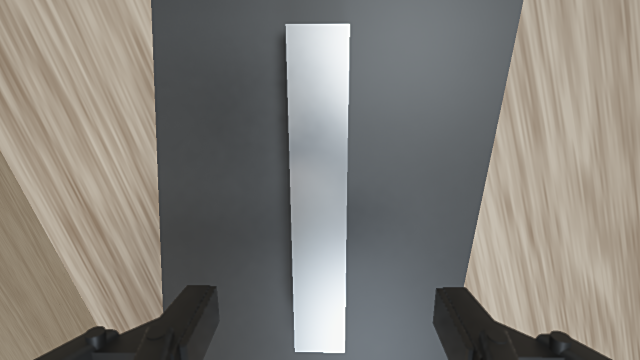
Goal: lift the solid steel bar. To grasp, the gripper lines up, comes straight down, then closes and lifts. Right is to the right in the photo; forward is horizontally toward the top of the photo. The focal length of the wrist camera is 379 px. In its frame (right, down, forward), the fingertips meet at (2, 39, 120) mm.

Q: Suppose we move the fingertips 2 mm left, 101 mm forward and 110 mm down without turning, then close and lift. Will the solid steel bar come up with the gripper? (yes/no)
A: no
